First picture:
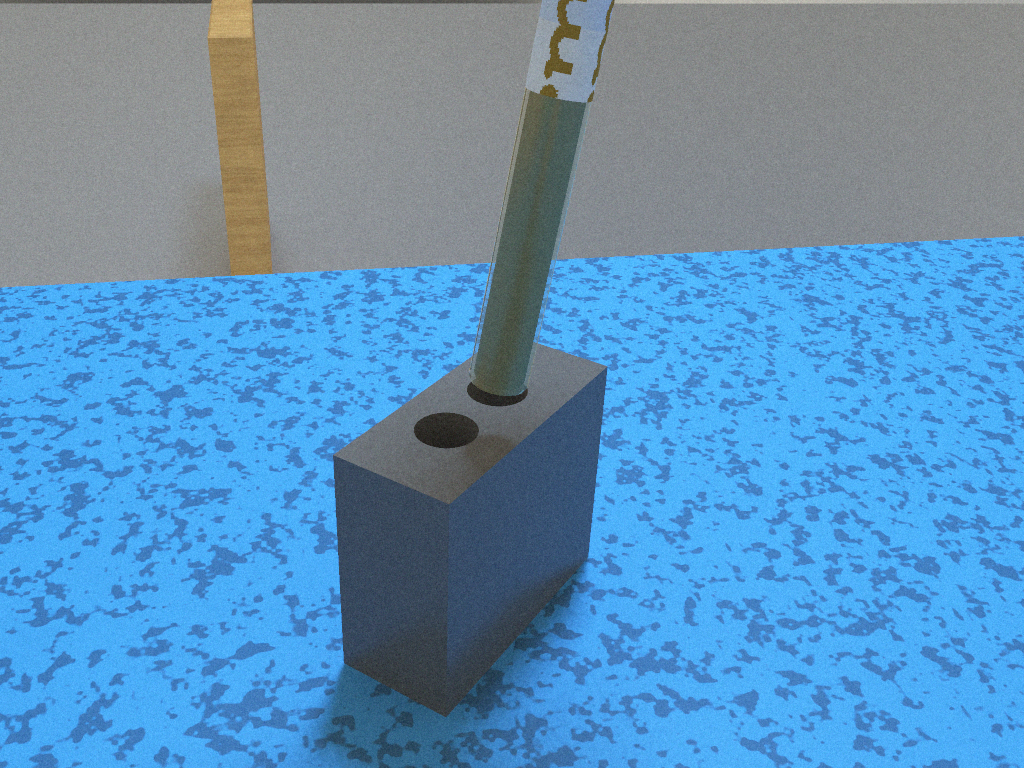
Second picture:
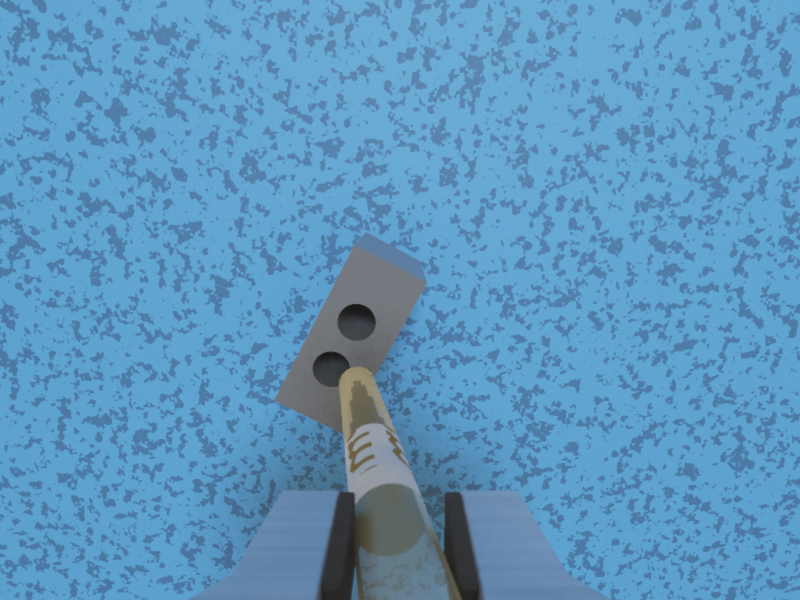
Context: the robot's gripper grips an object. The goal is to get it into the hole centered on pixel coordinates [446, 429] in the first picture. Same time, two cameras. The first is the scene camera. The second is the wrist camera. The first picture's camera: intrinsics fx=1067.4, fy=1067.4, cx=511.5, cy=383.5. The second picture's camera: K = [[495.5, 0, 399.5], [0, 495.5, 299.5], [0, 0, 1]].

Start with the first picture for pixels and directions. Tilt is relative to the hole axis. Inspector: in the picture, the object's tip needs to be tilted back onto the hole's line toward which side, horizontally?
Right
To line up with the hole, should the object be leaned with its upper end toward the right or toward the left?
Its upper end should be leaned toward the left.
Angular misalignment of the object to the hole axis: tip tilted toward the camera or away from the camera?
toward
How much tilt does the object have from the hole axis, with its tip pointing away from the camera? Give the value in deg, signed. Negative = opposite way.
-6
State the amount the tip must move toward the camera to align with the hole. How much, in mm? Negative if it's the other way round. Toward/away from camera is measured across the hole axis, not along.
-1.3
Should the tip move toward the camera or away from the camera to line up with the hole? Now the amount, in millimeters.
away, 1.3 mm
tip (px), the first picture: (497, 383)
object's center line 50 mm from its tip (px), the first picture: (554, 112)
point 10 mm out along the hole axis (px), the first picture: (447, 384)
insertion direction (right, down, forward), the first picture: [-0.04, 0.86, 0.51]
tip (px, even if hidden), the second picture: (357, 383)
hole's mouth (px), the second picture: (331, 369)
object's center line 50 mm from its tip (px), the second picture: (371, 444)
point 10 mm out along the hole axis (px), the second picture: (327, 380)
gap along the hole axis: 11.3 mm
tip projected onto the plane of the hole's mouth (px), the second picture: (360, 370)
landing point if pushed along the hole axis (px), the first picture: (495, 434)
